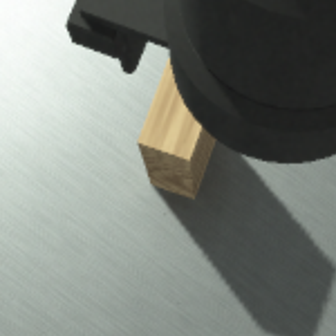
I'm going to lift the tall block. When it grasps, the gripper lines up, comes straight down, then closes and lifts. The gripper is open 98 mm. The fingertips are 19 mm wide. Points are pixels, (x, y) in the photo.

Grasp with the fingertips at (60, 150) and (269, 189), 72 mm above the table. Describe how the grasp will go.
It's held firmly, and lifts cleanly.
